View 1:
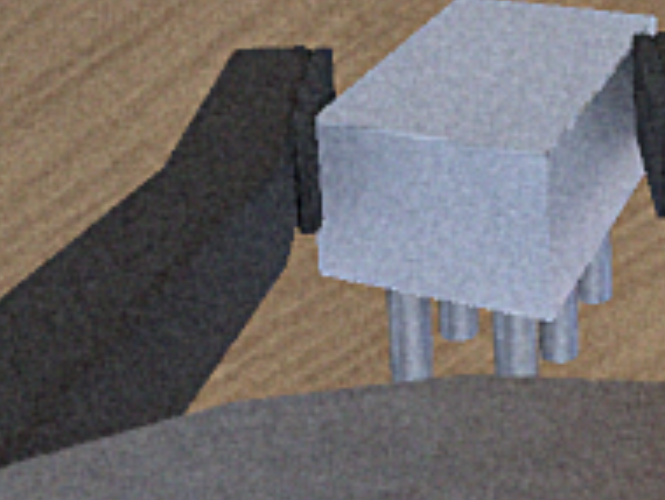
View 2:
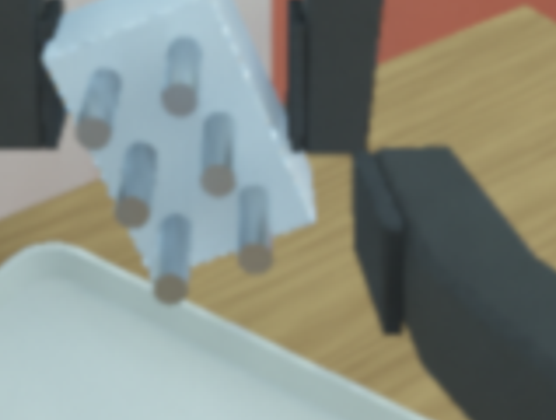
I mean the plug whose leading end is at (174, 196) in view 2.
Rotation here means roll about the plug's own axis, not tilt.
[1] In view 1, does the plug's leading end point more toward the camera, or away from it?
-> away

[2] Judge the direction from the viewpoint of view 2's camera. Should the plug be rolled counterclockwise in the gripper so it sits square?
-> no
